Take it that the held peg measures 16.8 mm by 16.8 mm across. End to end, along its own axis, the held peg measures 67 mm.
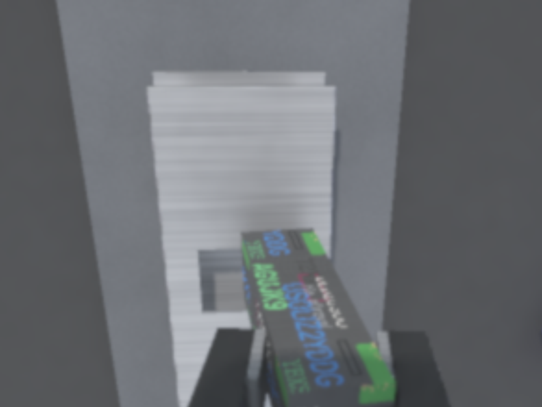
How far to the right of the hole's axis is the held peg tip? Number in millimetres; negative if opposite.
10.9
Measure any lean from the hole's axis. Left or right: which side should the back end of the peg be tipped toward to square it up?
Left
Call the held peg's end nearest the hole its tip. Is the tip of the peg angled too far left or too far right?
Too far left
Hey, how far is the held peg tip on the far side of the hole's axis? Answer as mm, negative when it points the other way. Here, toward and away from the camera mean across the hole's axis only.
-6.4
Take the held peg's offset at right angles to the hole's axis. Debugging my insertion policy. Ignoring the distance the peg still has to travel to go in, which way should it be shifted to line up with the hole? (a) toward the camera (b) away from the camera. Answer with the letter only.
b
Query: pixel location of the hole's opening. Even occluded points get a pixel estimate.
(234, 281)
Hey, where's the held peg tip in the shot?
(277, 263)
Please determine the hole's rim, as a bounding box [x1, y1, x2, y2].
[197, 247, 269, 313]
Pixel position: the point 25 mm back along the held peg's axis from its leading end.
(295, 311)
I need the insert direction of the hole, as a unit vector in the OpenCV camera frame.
[-0.12, -0.54, 0.83]
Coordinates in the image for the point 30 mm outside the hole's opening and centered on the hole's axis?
(238, 340)
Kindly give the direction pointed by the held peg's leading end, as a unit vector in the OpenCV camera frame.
[-0.19, -0.54, 0.82]
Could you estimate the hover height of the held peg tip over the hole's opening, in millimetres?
6.8
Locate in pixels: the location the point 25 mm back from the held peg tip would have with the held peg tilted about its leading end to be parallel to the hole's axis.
(286, 312)
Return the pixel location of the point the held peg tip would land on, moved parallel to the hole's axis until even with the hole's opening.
(275, 252)
